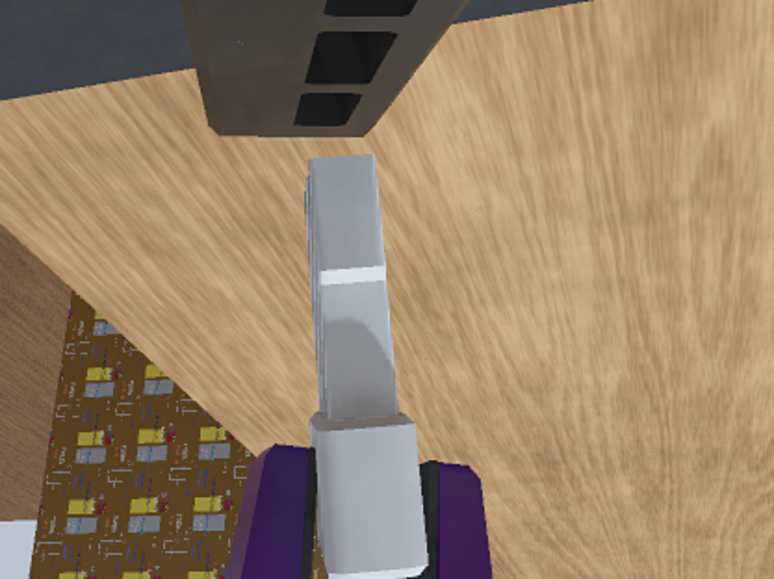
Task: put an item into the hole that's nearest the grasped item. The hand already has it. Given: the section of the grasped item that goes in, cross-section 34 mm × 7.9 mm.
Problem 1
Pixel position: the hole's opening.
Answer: (346, 61)

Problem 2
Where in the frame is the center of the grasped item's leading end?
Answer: (336, 175)

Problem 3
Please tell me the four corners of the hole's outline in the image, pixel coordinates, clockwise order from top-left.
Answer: (318, 31), (399, 31), (369, 84), (303, 84)

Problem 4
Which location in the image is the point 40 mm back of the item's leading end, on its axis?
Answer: (363, 506)

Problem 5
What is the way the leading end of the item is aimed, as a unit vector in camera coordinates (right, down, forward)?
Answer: [-0.08, -0.95, 0.30]

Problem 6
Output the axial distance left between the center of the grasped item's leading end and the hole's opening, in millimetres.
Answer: 13 mm

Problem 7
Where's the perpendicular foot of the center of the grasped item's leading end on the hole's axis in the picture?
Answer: (347, 164)

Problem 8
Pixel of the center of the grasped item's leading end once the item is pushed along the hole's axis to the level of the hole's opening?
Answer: (335, 80)

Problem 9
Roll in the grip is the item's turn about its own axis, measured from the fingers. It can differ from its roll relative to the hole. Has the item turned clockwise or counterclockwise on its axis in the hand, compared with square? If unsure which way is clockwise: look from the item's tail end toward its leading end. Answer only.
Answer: counterclockwise

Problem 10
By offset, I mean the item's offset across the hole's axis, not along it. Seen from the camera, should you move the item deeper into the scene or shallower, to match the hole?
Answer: Shallower

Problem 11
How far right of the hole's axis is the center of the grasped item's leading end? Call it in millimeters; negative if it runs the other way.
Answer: -1

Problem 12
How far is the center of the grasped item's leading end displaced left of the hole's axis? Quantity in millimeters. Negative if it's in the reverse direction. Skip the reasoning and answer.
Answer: 1

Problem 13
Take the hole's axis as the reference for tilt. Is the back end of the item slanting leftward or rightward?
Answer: It slants rightward.

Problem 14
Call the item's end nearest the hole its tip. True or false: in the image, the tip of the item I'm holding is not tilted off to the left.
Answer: False

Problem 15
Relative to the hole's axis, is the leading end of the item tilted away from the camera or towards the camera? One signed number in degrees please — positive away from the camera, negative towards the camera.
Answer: 3
